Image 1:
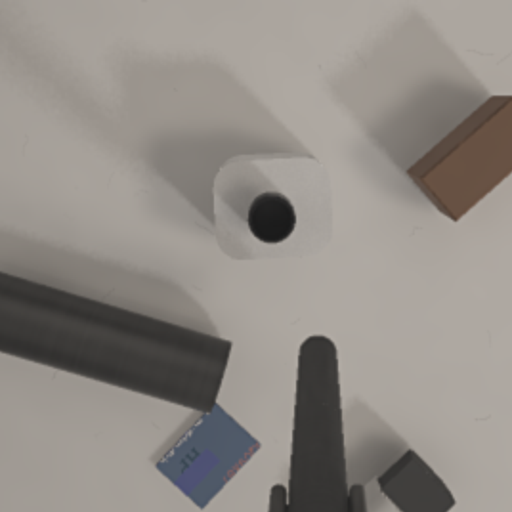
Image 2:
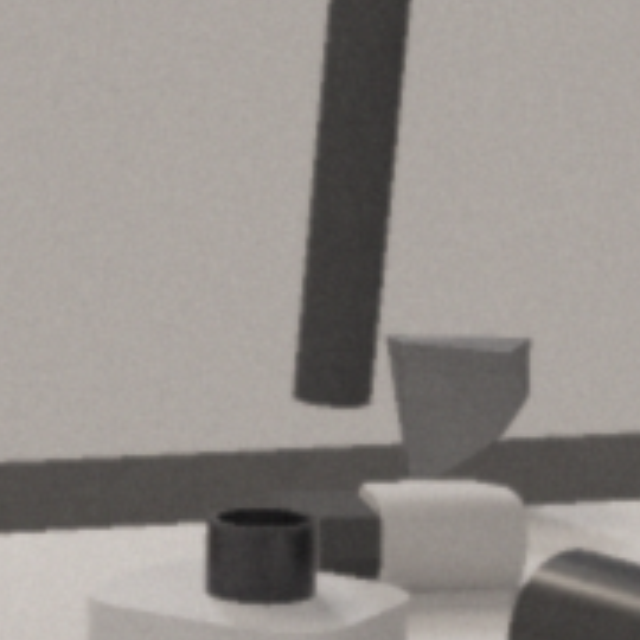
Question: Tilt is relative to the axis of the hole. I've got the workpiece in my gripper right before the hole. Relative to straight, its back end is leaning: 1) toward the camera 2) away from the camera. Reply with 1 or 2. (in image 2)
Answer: 1

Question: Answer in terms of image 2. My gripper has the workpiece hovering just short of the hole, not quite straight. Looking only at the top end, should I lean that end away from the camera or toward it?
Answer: Away from the camera.

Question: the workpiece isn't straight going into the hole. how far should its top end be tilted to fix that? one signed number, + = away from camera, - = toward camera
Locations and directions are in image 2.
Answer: +2°

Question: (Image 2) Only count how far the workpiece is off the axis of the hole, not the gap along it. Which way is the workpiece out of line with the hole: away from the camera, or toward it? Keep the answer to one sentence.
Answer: It is out of line away from the camera.

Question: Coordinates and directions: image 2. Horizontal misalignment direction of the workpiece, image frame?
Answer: right

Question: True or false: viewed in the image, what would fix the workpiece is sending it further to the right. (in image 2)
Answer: False

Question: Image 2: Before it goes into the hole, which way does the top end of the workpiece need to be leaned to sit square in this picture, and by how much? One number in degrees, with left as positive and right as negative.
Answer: 3°
